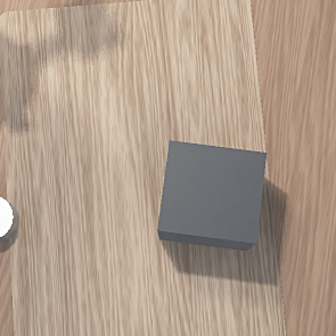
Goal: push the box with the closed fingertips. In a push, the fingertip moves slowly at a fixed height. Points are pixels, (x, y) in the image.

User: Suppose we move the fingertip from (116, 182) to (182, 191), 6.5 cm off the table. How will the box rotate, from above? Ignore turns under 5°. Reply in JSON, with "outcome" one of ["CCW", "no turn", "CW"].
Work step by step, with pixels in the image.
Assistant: In the image, it goes mostly right.
The center of mass is at (210, 198). Projected to the push's height, it's at (211, 193).
The push's line passes through the center of mass.
Pushing right, through the center of mass, slides it with almost no turn.
Answer: {"outcome": "no turn"}
